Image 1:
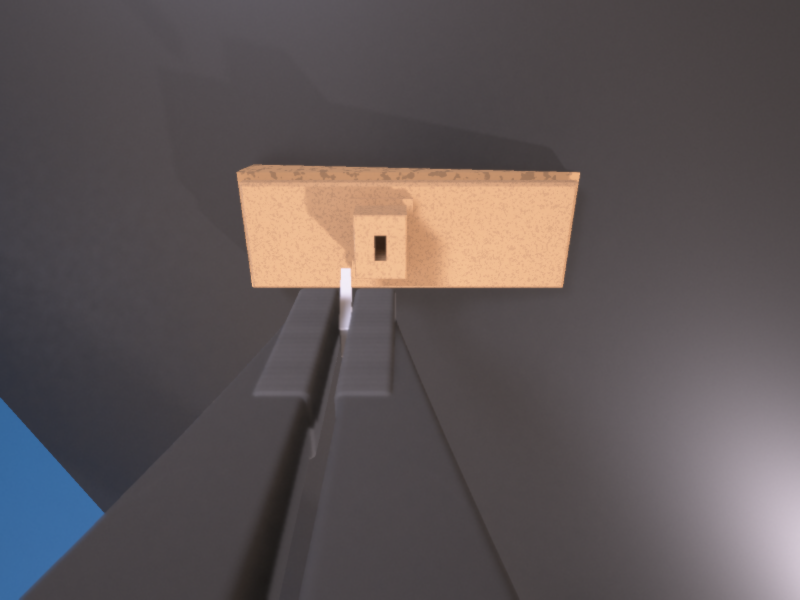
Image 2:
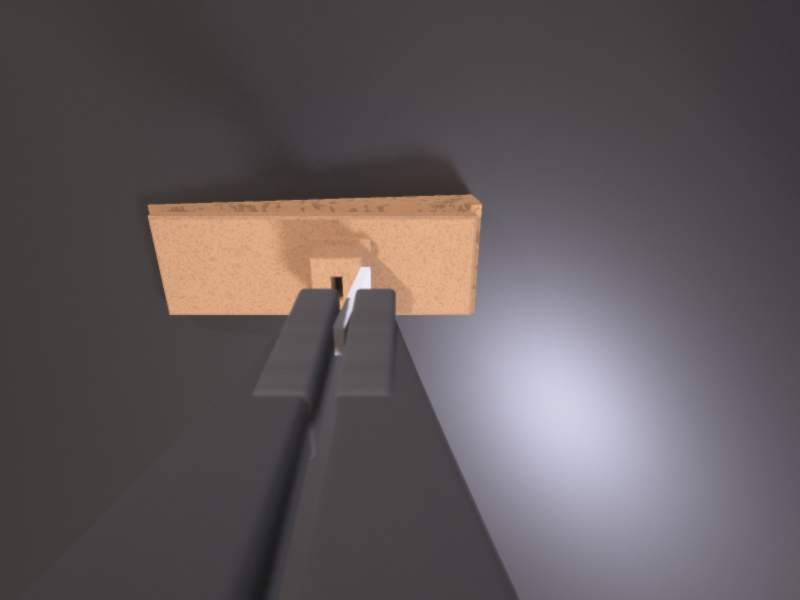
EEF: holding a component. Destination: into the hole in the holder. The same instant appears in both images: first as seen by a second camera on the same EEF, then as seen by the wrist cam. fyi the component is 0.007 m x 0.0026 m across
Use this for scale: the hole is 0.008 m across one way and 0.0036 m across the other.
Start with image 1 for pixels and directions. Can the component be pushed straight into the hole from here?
No. Tilt the component's rear end 5° left, pivoting on its tip. Move the component 0.80 cm right and 0.86 cm to the near side. Then slide it straight in.
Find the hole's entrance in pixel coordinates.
(380, 248)
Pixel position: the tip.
(346, 279)
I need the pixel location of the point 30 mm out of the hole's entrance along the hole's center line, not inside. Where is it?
(375, 288)
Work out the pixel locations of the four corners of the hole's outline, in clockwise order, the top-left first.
(373, 235), (386, 235), (386, 261), (374, 261)
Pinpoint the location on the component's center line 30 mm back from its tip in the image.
(346, 328)
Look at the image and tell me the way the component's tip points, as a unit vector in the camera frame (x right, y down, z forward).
[-0.10, -0.42, 0.90]
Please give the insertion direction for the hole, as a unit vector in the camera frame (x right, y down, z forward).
[0.00, -0.42, 0.91]
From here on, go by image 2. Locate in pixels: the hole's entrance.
(337, 288)
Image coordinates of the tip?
(366, 278)
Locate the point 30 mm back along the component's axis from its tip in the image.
(345, 327)
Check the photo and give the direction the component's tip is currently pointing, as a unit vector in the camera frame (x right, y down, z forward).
[0.10, -0.42, 0.90]
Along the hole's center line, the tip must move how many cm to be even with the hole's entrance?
0.80 cm
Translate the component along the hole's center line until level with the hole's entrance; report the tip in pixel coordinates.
(367, 268)
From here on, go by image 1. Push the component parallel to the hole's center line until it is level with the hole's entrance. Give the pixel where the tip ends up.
(348, 269)
